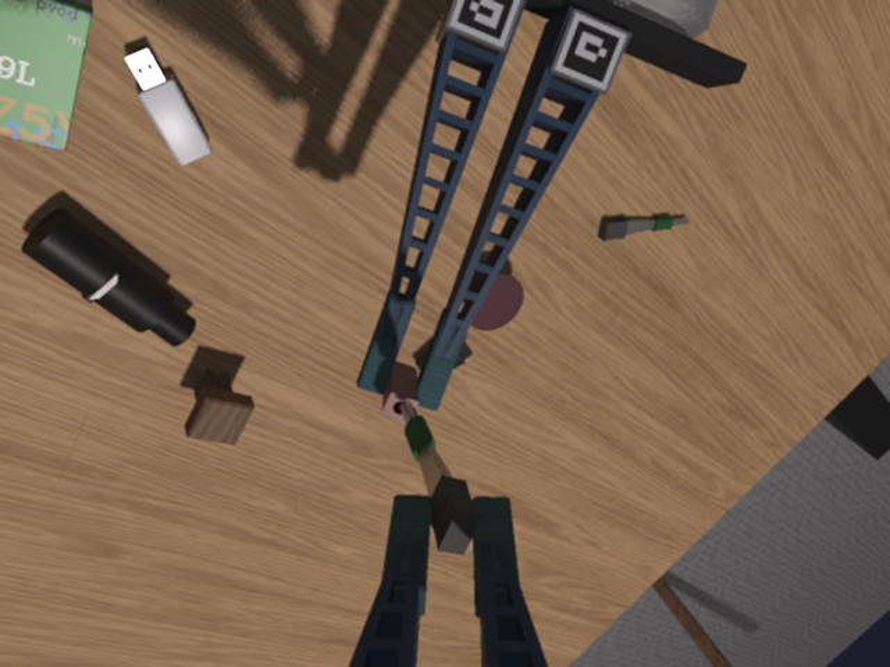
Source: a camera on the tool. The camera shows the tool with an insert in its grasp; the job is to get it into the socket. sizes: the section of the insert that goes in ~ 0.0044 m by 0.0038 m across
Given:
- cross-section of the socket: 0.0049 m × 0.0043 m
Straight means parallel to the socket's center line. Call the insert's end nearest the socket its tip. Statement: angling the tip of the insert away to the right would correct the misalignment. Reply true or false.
true
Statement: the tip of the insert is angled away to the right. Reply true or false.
false
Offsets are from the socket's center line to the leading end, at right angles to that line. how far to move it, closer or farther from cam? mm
farther, 2.4 mm
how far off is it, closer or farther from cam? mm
closer, 2.4 mm
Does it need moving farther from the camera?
Yes.
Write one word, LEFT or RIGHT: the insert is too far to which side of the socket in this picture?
RIGHT
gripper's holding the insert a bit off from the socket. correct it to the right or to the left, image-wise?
to the left
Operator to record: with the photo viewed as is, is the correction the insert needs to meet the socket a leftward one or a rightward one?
Leftward
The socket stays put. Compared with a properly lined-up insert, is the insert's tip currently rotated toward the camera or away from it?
The tip is rotated 2° toward the camera.
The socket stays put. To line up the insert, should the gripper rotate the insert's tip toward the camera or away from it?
Rotate the tip 2° away from the camera.
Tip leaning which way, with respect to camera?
Toward the camera.
